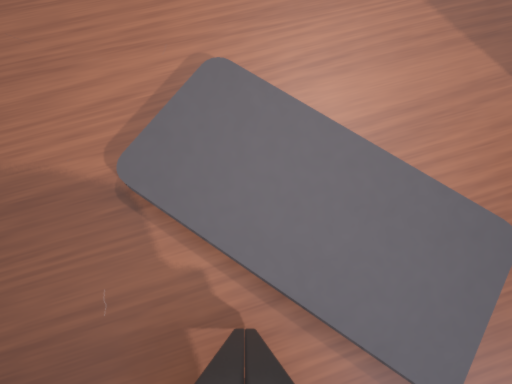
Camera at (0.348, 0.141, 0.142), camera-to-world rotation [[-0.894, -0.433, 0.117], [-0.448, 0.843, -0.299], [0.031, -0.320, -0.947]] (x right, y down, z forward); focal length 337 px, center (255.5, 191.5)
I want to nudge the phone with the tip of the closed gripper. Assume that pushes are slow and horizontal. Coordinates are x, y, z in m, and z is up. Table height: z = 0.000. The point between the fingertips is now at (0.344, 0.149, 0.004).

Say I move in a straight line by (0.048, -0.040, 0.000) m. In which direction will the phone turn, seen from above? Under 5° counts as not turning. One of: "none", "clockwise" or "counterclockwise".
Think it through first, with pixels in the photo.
The push goes from (244, 332) to (188, 188).
In the photo, it goes mostly up.
The center of mass is at (311, 204).
The push's line passes left of the center of mass.
Pushing up, left of the center of mass, turns it clockwise.
Answer: clockwise

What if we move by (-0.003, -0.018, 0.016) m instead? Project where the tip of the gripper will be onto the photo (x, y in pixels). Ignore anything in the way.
(274, 289)
